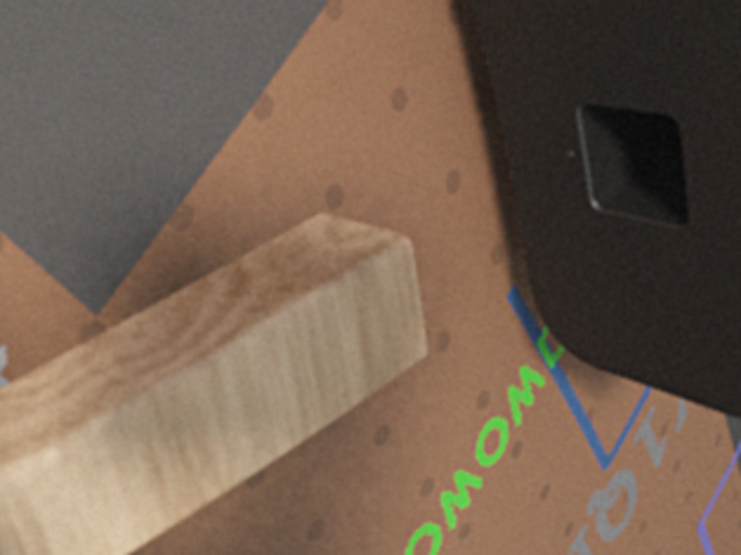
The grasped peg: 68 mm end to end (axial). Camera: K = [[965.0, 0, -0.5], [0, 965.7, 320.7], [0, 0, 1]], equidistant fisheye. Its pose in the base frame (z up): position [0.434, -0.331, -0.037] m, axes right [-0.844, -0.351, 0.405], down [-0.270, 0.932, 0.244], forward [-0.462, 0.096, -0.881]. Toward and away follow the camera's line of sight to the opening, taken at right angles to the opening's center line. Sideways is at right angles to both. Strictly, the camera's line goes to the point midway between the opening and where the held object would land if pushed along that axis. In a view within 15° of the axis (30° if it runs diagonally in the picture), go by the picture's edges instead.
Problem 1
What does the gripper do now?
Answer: Tilt the grasped peg's tail end 4° toward the bottom of the picture and 3° away from the viewer, pivoting on its tip. Shift the grasped peg 7.5 mm toward the bottom of the picture and 3.9 mm toward the viewer. Then slide it straight in.

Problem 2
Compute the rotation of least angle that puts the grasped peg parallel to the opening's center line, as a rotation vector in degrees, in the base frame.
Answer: [0, 0, 5]

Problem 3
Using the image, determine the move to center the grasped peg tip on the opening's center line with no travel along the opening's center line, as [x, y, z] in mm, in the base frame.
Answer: [-2.5, 2.3, 7.8]

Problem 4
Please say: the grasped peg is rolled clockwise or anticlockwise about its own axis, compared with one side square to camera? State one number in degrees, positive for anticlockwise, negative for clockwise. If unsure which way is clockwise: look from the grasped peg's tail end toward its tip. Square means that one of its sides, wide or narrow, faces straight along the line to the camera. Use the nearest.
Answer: -34

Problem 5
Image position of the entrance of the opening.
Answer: (633, 165)

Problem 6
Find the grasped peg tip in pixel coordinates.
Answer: (373, 283)

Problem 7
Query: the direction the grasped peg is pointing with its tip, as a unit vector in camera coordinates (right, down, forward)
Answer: [0.86, -0.44, 0.27]

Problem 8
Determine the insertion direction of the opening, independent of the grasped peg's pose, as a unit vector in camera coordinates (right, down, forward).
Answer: [0.83, -0.51, 0.24]

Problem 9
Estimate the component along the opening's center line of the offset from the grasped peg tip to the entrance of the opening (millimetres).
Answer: 34.1

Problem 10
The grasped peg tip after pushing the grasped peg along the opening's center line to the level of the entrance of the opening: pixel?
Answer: (570, 127)
